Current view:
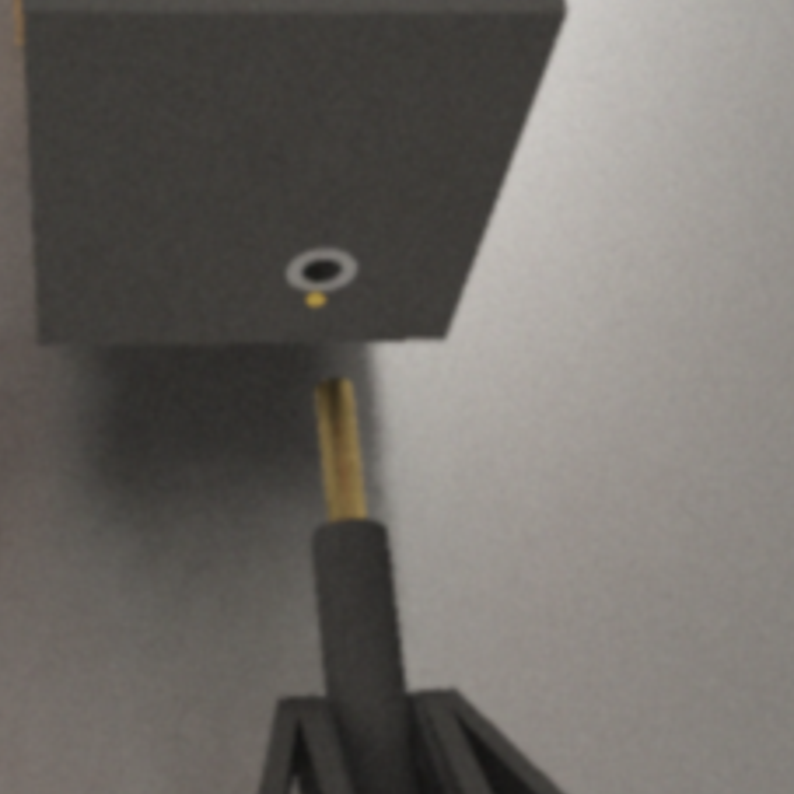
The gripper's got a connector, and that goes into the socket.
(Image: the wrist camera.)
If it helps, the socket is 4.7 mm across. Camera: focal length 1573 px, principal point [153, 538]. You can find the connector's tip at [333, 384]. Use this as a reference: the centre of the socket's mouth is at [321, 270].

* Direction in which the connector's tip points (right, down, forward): [-0.04, -0.90, 0.44]
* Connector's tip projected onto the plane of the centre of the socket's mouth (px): [321, 270]
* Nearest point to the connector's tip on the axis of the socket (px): [333, 384]
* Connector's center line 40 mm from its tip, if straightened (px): [369, 742]

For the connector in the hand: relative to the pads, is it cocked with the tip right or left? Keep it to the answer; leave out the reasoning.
Right

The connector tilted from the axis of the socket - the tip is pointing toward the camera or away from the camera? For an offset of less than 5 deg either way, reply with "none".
none

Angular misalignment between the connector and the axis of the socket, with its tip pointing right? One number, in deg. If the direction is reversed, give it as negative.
0
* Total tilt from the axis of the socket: 0 deg
